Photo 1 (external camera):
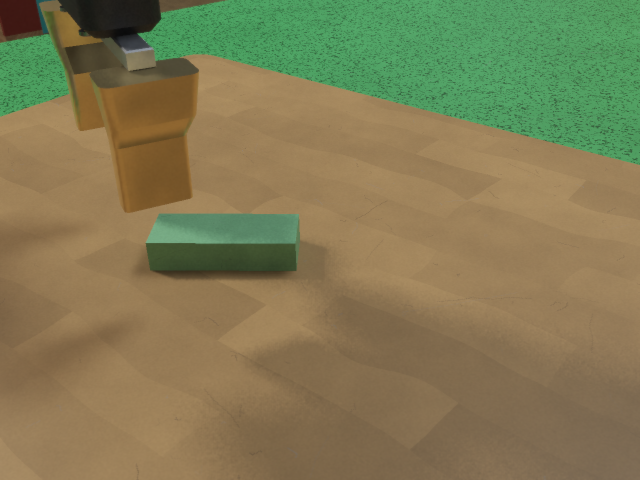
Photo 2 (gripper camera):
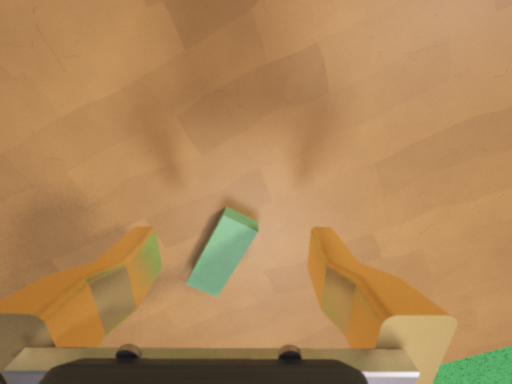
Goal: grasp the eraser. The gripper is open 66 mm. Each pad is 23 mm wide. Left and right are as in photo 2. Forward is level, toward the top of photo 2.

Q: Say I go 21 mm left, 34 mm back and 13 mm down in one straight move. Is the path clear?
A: Yes.
